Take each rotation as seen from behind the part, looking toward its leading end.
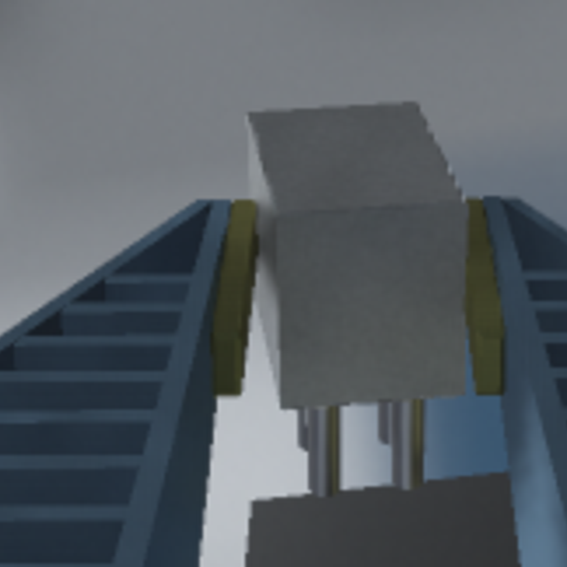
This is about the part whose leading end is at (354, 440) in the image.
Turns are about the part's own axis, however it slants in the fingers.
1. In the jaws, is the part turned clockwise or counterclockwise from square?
Counterclockwise

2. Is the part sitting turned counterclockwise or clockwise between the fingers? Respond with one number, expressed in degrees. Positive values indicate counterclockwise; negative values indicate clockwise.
8
